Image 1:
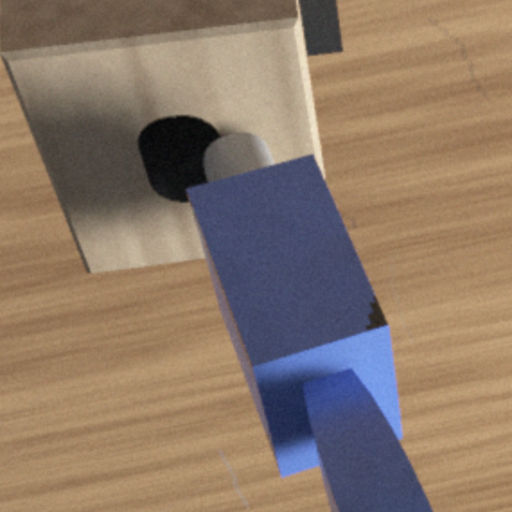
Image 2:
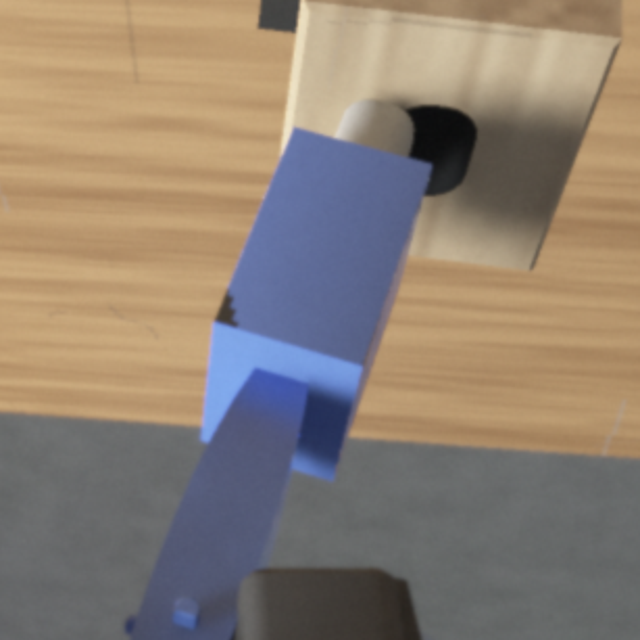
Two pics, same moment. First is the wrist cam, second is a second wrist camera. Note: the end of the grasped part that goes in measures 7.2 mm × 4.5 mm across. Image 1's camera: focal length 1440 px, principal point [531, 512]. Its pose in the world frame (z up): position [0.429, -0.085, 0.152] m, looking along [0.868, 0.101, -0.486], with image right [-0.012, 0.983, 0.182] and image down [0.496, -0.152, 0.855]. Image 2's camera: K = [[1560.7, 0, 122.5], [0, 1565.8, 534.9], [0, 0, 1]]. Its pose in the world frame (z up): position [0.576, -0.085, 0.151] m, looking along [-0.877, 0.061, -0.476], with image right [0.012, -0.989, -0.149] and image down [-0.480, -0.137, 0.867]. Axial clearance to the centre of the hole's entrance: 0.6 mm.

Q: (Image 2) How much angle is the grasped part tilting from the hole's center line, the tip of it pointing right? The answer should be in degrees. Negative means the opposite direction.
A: 11
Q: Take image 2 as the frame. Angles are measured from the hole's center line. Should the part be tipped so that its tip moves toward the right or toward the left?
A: Its tip should move toward the left.
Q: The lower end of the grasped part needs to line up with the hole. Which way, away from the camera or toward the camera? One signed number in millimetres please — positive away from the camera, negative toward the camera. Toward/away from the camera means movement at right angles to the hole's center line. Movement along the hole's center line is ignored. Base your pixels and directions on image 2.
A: 1.4
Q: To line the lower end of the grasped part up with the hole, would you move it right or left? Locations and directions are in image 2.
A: Right
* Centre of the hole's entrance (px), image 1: [184, 160]
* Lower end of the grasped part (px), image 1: [238, 171]
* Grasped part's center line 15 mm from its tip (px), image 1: [304, 334]
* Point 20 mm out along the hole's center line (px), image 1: [205, 402]
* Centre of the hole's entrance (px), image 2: [428, 152]
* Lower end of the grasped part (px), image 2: [375, 140]
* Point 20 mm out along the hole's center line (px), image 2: [408, 417]
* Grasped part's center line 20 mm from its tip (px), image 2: [280, 394]
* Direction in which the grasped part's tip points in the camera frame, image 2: [0.34, -0.83, 0.44]
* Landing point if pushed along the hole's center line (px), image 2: [376, 133]
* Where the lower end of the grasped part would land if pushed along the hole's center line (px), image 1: [238, 164]
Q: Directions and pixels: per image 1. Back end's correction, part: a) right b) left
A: b
